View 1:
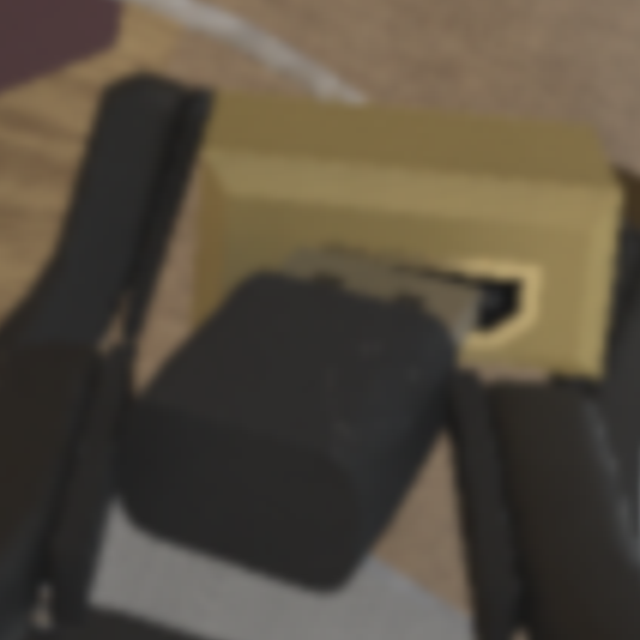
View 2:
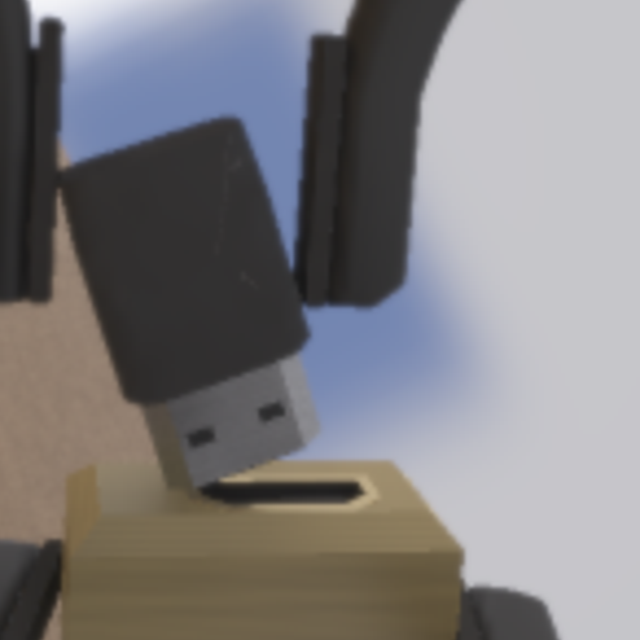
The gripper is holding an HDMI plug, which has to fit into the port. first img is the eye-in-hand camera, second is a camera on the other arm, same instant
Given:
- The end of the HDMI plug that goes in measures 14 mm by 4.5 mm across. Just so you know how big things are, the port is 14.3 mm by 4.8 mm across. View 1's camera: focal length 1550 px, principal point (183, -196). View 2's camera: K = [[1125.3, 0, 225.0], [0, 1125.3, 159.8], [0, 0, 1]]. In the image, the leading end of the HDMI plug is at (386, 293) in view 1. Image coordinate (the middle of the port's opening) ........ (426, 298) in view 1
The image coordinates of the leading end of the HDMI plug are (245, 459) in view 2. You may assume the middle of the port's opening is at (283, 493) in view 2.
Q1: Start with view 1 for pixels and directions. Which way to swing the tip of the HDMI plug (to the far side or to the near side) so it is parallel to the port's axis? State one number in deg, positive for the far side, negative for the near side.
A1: -3.1
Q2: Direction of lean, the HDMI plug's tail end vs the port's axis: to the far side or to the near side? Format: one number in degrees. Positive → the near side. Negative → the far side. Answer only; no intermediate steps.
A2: 3.1
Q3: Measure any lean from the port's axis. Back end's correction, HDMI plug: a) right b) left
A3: a
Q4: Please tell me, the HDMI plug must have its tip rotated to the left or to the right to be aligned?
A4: To the left.
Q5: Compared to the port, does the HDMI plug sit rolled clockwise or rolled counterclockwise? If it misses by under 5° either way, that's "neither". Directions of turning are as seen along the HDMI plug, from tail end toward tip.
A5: neither
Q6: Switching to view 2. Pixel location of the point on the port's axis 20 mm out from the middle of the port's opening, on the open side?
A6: (300, 262)
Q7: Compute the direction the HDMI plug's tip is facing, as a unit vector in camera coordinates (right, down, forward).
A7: [0.28, 0.94, 0.19]
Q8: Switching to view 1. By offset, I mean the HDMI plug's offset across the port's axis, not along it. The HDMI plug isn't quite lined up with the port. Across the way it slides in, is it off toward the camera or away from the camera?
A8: toward
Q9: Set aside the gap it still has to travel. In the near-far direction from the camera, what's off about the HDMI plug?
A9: It's too near the camera.
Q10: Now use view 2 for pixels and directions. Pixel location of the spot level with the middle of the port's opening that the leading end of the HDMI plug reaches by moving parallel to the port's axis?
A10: (243, 487)
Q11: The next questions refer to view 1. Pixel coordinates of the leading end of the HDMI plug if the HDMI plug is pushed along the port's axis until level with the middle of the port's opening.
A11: (385, 278)
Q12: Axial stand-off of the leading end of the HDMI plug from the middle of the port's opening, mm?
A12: 2 mm
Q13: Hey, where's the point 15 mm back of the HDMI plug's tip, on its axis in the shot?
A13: (313, 388)
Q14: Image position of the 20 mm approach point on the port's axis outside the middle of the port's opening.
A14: (444, 449)
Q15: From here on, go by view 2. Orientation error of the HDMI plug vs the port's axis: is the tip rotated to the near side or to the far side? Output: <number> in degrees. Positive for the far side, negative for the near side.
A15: 5.2
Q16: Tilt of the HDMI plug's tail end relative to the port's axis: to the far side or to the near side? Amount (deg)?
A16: 5.2° to the near side
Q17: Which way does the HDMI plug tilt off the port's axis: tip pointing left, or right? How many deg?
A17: 19.6° right
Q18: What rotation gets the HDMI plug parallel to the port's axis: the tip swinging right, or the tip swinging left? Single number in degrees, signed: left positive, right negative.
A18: 19.6
